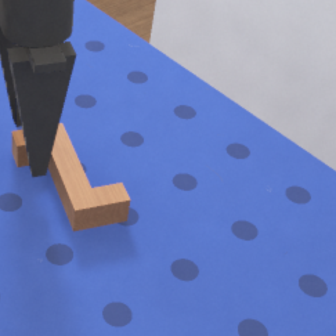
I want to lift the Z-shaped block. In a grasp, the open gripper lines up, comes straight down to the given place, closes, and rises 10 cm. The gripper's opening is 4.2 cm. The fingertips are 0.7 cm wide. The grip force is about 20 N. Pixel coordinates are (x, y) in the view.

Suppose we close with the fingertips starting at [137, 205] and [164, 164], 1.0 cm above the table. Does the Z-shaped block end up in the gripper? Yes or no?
No
